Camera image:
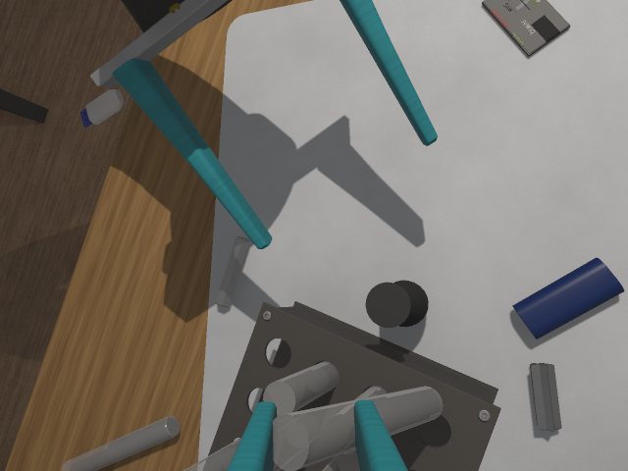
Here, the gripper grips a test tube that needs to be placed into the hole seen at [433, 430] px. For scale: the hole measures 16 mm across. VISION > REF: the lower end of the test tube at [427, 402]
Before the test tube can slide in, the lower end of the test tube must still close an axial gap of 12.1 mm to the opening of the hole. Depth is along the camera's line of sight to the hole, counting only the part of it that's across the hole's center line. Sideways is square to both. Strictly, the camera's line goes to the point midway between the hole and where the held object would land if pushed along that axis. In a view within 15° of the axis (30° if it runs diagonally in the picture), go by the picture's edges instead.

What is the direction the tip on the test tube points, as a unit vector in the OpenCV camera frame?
[0.58, 0.18, 0.79]

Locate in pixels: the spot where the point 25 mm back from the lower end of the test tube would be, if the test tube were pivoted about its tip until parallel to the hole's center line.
[420, 416]

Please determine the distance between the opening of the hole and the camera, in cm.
23.4 cm

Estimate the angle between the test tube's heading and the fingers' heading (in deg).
38

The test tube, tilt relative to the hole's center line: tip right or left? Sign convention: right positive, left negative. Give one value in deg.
15

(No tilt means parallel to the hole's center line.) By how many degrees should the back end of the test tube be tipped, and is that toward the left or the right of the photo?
15°, toward the right.

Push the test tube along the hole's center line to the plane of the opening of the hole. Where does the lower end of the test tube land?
[430, 397]

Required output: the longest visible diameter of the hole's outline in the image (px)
38

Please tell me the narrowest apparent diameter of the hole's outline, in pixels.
33

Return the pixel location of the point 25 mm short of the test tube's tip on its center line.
[404, 409]

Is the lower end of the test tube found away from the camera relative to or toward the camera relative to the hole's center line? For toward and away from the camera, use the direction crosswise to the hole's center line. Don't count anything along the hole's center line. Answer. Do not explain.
toward

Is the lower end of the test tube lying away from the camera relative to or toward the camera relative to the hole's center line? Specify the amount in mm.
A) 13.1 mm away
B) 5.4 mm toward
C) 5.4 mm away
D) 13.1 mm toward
D
